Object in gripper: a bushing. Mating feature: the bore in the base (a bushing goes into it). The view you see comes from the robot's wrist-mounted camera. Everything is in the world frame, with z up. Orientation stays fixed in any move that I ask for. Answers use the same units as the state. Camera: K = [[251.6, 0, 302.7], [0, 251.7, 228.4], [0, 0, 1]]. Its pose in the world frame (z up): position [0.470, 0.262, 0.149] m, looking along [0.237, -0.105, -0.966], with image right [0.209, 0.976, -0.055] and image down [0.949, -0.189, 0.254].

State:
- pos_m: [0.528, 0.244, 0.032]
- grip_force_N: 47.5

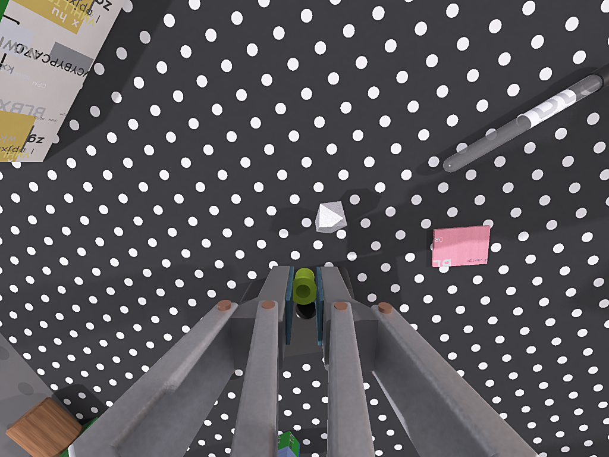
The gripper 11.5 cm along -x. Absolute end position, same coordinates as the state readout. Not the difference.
[0.413, 0.244, 0.032]
